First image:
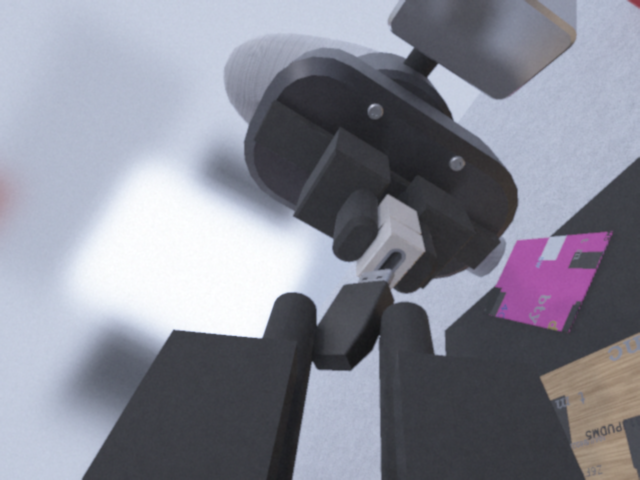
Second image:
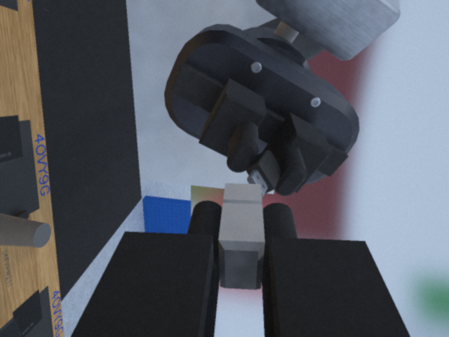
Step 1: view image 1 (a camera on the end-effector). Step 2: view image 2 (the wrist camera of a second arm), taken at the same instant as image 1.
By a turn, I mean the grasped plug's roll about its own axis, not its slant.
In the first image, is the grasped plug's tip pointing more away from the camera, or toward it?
Away
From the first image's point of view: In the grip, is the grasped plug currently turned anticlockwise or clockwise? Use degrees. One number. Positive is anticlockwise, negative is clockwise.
25.1
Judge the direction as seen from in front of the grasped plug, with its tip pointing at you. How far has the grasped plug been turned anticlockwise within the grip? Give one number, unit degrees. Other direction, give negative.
-25.1
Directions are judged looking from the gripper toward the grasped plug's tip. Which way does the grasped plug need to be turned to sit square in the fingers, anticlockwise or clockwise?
Clockwise
